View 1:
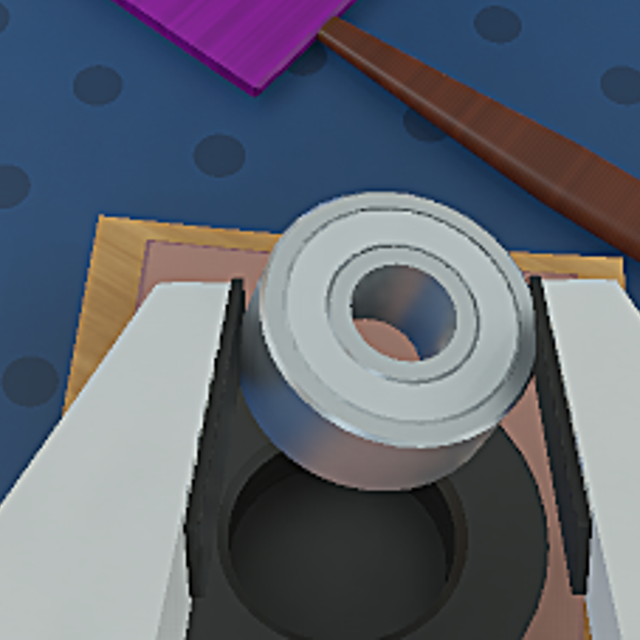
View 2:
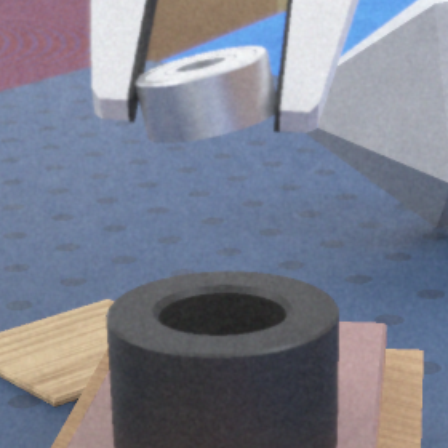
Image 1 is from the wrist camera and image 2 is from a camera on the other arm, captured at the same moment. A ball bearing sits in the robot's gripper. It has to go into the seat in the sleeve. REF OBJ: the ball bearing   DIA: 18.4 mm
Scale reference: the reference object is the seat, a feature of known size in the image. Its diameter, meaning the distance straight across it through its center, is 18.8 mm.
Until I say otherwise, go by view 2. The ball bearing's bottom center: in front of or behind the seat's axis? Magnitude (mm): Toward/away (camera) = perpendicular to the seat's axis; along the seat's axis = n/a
in front, 2.1 mm
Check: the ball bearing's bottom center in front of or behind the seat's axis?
in front
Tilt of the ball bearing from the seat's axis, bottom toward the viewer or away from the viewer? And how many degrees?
toward, 2 deg
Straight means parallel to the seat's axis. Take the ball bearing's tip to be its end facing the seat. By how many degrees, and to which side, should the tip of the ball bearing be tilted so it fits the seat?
11° to the left
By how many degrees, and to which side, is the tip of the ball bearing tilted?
11° to the right
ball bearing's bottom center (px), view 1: (371, 364)
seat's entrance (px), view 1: (342, 533)
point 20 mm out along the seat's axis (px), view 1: (357, 441)
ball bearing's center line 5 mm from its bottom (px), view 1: (391, 333)
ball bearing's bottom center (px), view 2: (213, 122)
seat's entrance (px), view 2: (222, 309)
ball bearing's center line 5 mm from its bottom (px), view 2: (205, 86)
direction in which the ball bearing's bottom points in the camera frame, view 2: [0.23, 0.90, 0.36]
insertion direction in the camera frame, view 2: [0.04, 0.92, 0.40]
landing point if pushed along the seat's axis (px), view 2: (217, 314)
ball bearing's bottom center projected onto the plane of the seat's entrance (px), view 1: (348, 510)
